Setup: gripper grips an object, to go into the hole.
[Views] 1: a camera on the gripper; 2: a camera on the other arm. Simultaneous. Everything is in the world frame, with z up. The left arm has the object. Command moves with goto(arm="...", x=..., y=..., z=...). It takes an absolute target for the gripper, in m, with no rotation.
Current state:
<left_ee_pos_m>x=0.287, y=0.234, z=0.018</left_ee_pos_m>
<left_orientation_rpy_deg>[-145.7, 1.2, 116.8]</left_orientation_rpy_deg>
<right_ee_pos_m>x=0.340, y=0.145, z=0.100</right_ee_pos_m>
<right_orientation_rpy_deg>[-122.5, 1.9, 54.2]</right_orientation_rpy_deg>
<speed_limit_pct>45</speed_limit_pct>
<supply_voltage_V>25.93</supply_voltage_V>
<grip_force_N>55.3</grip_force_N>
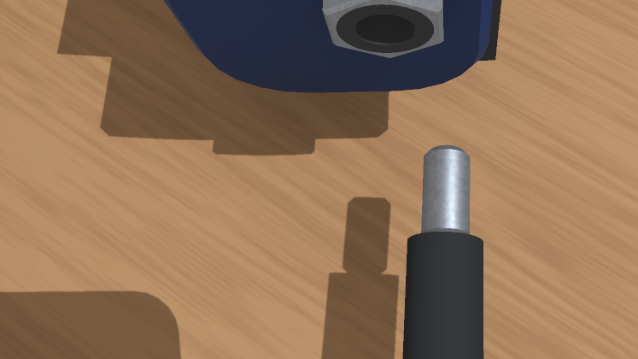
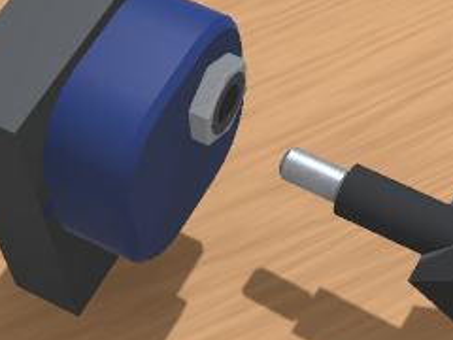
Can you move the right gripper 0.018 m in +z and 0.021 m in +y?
goto(arm="right", x=0.340, y=0.166, z=0.118)
